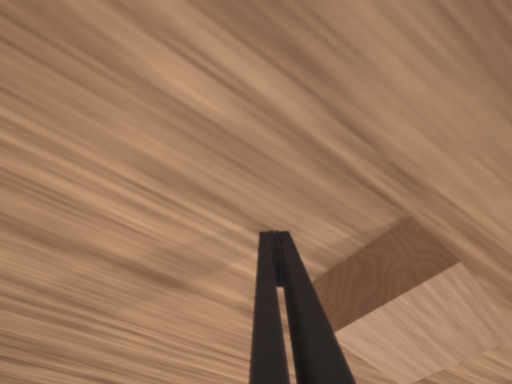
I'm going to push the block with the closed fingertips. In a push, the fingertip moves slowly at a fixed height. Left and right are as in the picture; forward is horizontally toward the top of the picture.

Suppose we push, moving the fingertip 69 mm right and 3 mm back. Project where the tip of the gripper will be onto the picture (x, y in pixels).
[420, 244]

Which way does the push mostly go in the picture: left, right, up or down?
right

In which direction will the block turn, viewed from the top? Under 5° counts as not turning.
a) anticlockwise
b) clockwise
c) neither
b
